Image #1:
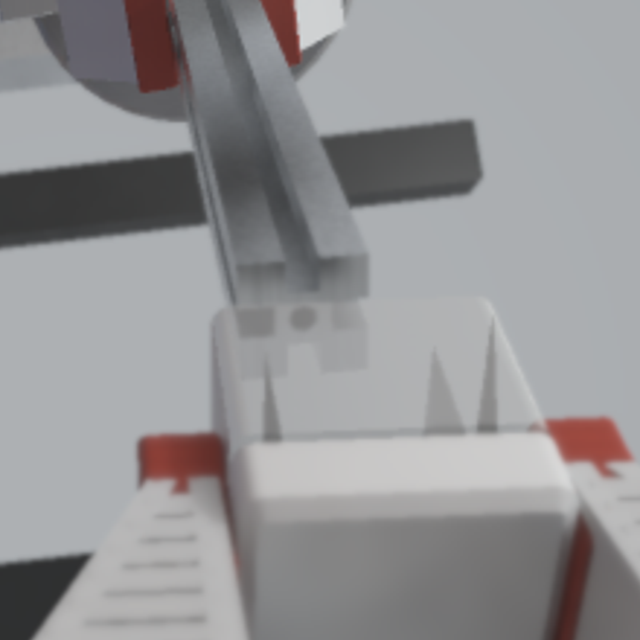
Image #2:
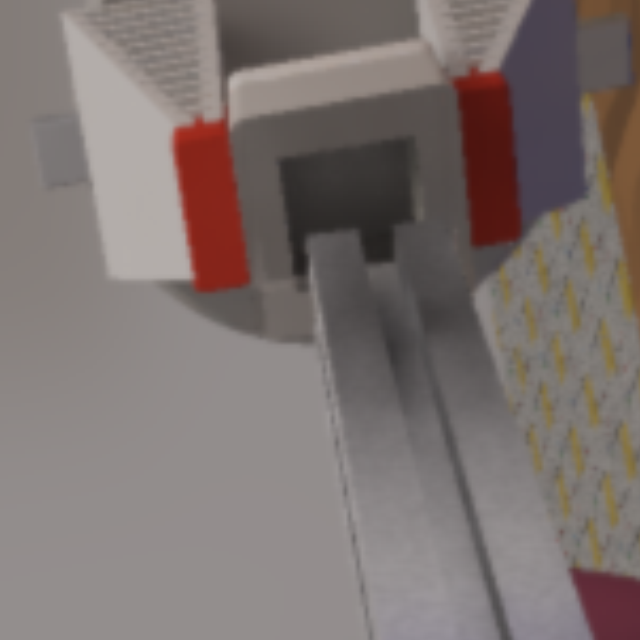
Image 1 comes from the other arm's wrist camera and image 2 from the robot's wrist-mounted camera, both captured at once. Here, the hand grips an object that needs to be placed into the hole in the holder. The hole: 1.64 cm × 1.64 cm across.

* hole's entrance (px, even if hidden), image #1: (344, 416)
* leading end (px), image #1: (303, 318)
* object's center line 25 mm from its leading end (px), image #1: (277, 232)
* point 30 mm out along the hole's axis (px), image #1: (306, 270)
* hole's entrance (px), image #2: (354, 215)
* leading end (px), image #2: (379, 292)
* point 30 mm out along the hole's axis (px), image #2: (370, 284)
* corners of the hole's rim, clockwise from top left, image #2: (277, 159), (415, 135), (429, 271), (296, 293)
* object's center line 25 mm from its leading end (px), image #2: (401, 379)
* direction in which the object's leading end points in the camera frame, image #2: [0.02, -0.56, 0.83]
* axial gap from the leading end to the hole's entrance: 24 mm
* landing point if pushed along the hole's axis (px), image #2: (365, 237)
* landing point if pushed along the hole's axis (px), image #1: (332, 439)

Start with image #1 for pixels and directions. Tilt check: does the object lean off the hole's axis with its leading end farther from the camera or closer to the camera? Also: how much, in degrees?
4° closer

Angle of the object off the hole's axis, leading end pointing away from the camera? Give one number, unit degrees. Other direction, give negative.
-4

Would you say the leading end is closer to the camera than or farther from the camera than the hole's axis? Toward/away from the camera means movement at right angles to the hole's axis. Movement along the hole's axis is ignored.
farther

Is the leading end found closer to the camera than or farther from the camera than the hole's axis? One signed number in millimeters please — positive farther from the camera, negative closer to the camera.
3

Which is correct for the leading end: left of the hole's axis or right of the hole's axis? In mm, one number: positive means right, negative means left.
-2

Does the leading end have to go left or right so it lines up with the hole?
right

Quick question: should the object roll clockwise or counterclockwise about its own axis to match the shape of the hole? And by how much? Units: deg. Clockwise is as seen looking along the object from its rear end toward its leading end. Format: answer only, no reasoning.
3° counterclockwise

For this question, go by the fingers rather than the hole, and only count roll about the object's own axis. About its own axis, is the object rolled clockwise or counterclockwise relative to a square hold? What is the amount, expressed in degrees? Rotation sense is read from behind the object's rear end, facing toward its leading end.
5° counterclockwise

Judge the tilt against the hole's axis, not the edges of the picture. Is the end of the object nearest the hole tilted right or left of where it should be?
right

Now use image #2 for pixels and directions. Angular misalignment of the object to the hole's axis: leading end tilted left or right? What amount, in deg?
1° left
